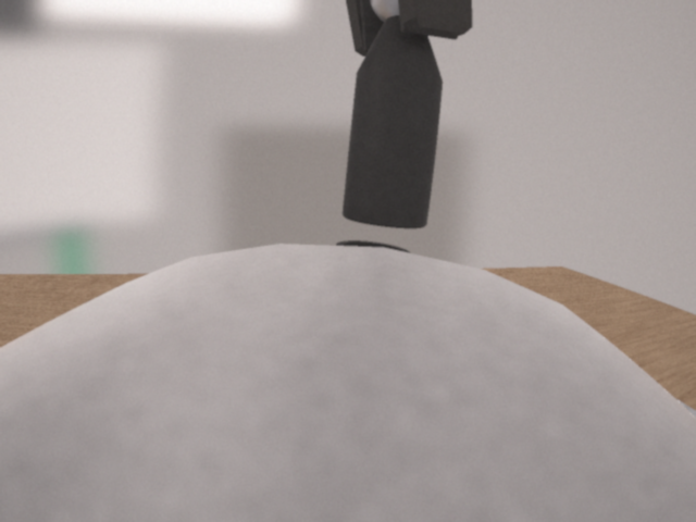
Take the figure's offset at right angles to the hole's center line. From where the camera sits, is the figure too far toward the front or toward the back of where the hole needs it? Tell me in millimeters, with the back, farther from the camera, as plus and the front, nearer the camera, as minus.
-49.0 mm

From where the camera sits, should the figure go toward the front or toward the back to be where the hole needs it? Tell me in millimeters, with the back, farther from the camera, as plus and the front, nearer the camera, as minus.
+49.0 mm

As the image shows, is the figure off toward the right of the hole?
Yes
